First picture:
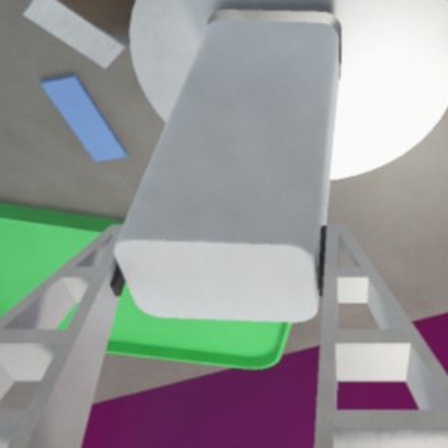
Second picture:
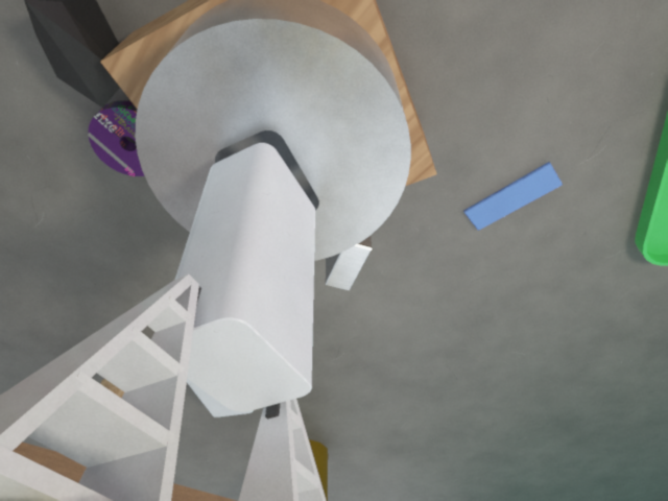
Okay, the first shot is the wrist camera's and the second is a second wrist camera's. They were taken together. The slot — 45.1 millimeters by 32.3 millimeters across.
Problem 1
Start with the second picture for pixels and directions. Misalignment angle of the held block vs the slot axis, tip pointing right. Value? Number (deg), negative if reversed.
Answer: -1
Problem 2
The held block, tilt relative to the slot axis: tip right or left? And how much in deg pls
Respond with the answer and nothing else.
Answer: 1° left
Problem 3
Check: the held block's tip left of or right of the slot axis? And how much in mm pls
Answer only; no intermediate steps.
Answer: 0.9 mm left
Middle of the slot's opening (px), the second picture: x=268, y=183
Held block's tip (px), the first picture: x=274, y=60
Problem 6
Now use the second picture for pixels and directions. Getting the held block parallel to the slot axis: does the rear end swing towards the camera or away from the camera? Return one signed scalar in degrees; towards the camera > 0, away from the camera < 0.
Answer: 2
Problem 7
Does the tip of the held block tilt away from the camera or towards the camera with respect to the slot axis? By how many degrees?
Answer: 2° towards
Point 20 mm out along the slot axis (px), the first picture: x=270, y=87
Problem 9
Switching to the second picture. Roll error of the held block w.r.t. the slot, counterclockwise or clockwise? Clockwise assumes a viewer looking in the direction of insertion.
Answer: Counterclockwise
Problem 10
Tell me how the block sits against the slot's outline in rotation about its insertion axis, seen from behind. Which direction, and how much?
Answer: Counterclockwise, 2 degrees
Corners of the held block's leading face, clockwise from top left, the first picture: x=202, y=19, x=338, y=22, x=339, y=97, x=216, y=94
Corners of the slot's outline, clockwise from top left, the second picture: x=208, y=155, x=275, y=125, x=324, y=208, x=263, y=231
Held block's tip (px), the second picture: x=264, y=192
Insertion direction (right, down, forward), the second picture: [0.00, -0.66, 0.75]
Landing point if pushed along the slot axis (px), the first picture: x=276, y=48
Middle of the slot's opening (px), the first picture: x=276, y=51
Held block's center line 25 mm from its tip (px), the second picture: x=258, y=231
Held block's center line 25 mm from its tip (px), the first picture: x=262, y=107
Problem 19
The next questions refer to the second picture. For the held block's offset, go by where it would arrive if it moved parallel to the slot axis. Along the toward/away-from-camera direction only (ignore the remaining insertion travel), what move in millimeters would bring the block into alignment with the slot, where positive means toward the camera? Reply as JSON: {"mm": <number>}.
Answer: {"mm": 0.8}
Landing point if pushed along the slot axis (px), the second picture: x=266, y=184
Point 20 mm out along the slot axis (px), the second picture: x=263, y=210
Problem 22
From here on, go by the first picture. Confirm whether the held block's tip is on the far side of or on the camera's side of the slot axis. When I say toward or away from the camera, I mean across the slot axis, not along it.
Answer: Camera's side
